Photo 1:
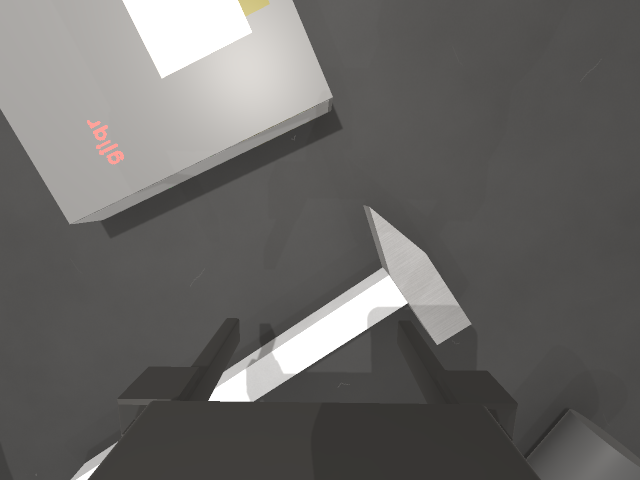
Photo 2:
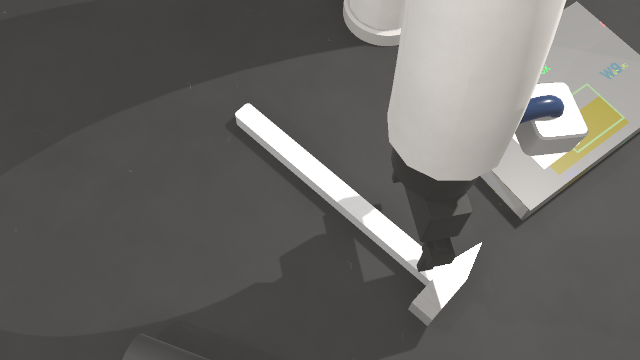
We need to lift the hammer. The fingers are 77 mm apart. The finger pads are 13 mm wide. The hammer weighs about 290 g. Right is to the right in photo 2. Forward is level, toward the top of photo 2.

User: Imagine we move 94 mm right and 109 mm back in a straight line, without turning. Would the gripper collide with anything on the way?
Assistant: No
